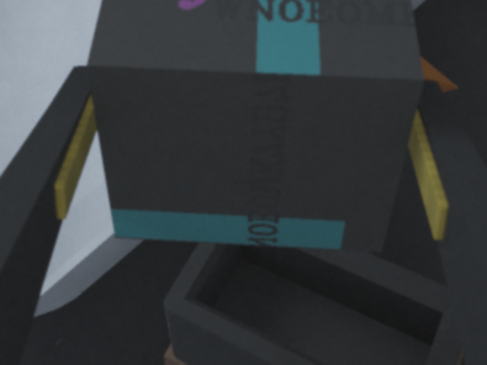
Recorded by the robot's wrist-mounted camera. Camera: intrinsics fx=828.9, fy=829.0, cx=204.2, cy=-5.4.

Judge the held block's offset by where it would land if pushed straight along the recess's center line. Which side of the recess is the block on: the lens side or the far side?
the far side
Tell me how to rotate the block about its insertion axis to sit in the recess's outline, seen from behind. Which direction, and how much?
Clockwise, 25 degrees
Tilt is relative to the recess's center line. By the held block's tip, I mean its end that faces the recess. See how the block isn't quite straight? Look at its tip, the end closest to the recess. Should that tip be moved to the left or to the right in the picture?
Right
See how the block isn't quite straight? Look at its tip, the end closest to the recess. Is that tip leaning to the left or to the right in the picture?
Left
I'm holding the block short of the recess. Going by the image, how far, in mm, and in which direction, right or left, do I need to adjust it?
16.8 mm, right
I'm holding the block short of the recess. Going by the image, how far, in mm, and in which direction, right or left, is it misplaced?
16.8 mm, left
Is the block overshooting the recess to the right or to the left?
left
